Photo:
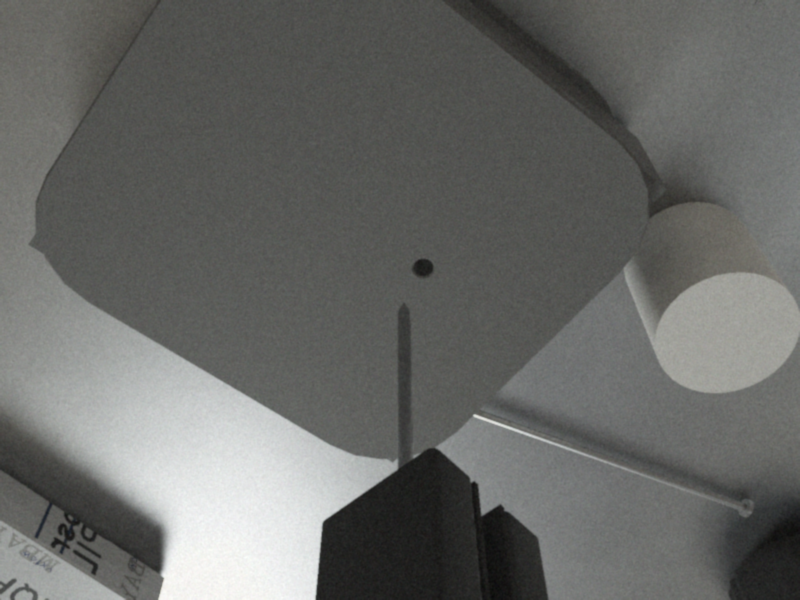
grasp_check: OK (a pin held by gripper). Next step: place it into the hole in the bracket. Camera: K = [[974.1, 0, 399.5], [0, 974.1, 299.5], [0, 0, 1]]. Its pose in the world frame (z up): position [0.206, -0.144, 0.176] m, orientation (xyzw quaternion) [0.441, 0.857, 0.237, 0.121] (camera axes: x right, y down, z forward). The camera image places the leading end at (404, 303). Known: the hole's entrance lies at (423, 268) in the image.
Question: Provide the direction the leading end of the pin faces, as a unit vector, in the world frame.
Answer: [0.00, 0.00, -1.00]
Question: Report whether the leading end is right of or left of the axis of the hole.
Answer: Left
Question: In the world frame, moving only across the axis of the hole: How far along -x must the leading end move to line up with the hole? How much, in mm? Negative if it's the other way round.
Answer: -1.5
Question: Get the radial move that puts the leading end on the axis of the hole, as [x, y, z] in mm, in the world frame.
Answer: [1.5, 5.3, 0.0]
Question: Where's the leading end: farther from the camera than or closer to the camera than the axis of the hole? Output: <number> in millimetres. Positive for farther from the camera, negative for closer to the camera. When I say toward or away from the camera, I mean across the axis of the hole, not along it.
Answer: -4.4
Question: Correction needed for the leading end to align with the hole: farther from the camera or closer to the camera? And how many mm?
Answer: 4.4 mm farther
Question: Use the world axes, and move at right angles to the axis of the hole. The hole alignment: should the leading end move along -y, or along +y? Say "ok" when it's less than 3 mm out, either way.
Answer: +y
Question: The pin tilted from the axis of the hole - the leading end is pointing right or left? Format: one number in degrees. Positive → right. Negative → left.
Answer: 0
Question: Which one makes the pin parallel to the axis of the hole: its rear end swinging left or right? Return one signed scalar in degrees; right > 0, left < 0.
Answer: 0
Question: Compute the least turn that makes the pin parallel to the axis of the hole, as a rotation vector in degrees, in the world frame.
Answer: [0, 0, 0]
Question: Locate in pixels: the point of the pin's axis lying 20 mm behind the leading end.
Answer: (404, 379)
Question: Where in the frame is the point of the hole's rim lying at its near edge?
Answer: (423, 259)
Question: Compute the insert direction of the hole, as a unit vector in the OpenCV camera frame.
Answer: [0.00, -0.51, 0.86]
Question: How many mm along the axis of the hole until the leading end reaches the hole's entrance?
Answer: 18.8 mm
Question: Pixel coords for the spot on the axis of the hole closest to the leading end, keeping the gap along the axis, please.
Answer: (426, 327)
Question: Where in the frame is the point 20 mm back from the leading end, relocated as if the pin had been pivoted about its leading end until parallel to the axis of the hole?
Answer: (404, 379)
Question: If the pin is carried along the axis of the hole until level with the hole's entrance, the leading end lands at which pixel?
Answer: (403, 245)
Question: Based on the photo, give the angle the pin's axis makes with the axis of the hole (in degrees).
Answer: 0
